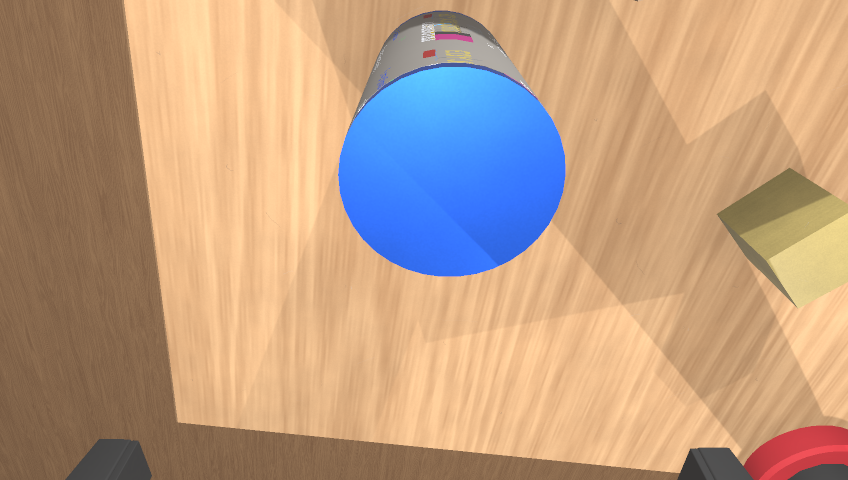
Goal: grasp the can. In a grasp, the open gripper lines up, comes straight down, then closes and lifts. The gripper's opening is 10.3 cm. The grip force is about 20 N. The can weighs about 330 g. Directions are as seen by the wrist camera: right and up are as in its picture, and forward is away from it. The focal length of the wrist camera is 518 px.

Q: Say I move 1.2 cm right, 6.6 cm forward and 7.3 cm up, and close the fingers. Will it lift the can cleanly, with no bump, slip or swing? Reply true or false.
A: true

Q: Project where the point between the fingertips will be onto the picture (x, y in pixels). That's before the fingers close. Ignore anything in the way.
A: (457, 143)
